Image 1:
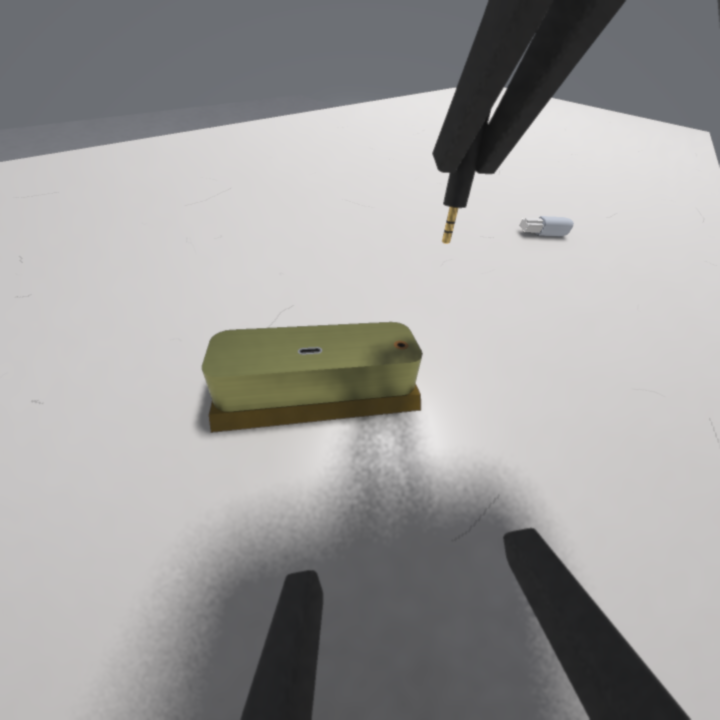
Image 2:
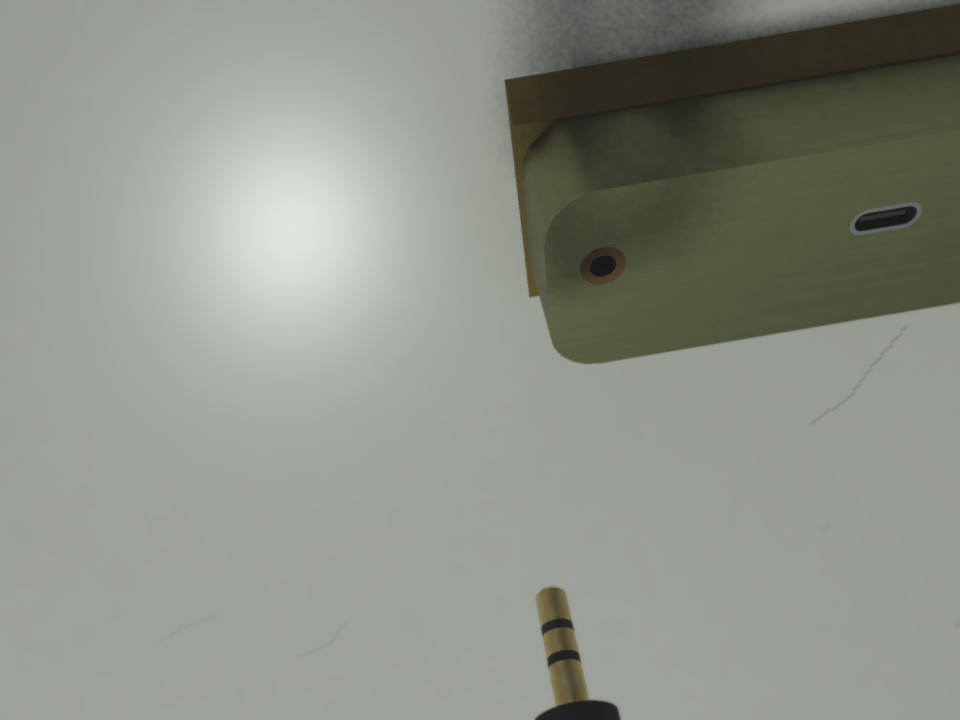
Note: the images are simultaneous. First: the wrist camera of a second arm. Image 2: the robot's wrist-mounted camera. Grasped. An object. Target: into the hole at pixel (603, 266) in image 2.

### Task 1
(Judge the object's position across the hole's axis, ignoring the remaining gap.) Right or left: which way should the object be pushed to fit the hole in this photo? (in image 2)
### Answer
It should be pushed to the right.
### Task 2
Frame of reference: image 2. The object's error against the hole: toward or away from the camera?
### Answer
Away
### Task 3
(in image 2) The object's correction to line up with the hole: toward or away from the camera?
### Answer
Toward
